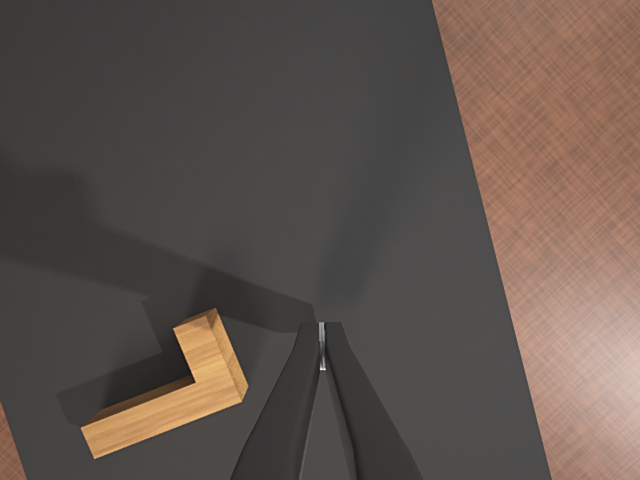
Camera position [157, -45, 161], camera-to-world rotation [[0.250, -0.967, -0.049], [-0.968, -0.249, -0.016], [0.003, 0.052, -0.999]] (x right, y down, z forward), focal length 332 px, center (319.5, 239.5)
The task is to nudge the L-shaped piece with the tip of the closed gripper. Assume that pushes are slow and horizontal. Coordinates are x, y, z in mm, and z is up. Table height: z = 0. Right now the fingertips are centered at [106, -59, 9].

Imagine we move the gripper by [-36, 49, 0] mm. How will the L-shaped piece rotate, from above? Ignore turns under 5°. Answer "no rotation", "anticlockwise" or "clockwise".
no rotation

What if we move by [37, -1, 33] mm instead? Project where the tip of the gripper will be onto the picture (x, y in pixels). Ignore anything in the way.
[351, 269]

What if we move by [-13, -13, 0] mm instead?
[341, 368]

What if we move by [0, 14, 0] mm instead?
[293, 328]
